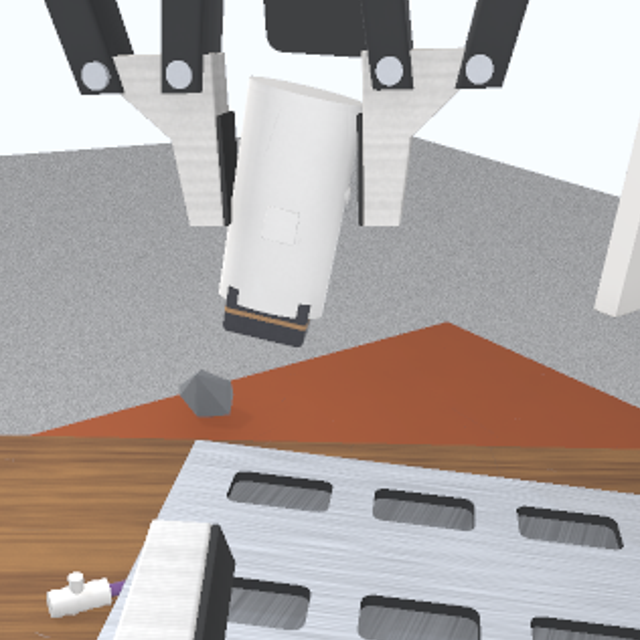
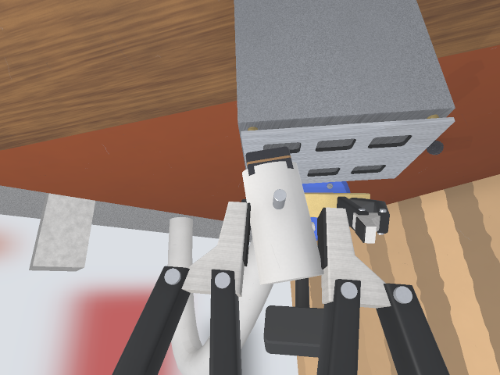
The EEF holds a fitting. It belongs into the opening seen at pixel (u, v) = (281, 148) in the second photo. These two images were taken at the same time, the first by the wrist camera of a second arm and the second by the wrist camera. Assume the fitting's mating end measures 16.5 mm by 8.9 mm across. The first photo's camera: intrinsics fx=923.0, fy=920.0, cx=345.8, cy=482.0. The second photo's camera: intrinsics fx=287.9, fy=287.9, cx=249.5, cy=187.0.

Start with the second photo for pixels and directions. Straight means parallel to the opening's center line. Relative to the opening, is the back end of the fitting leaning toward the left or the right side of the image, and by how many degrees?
Toward the right side, 7 degrees
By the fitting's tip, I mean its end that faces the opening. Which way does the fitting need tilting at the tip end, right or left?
Right
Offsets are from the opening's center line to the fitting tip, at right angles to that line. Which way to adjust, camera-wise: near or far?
Far.
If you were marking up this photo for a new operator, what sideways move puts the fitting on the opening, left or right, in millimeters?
Right, 7 mm
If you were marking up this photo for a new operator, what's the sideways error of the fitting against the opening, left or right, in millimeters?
Left, 7 mm
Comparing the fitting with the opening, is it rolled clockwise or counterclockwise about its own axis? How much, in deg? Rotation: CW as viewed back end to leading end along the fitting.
clockwise, 1°
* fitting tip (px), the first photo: (265, 331)
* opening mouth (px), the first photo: (280, 491)
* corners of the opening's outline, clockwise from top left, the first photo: (236, 469), (334, 482), (327, 513), (224, 500)
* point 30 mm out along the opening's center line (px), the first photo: (290, 341)
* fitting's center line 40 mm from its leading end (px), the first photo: (301, 130)
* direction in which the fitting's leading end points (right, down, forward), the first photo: [-0.21, 0.83, 0.51]
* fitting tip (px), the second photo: (266, 154)
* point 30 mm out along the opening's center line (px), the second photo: (287, 205)
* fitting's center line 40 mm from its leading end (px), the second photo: (288, 258)
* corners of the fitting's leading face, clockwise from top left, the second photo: (246, 152), (287, 146), (285, 156), (247, 162)
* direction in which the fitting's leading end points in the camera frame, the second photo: [-0.16, -0.92, 0.37]
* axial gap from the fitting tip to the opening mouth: 19 mm
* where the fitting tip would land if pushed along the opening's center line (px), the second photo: (263, 114)
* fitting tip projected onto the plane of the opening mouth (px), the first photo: (261, 413)
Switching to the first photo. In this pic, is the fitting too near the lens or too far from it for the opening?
Too far
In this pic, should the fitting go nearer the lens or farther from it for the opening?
Nearer
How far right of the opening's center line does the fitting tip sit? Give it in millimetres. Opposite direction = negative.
-5
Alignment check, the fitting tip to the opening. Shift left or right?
right
